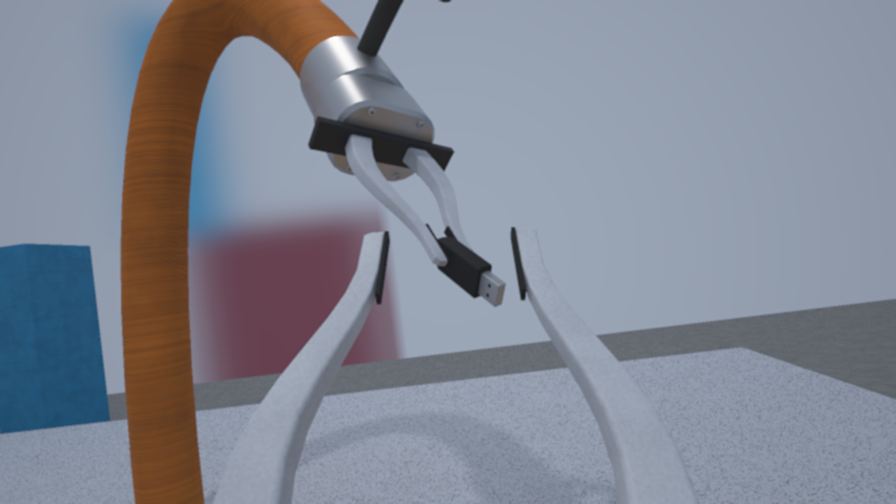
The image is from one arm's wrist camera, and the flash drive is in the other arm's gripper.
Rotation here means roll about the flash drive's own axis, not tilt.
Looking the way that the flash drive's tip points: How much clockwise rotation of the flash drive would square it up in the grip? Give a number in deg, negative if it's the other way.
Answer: -16
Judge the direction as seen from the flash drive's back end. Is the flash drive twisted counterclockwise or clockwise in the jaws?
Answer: clockwise
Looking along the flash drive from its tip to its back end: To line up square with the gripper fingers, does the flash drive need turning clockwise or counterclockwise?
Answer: clockwise
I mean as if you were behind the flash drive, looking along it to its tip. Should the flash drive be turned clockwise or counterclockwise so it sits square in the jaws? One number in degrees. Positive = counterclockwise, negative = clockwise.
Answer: 16
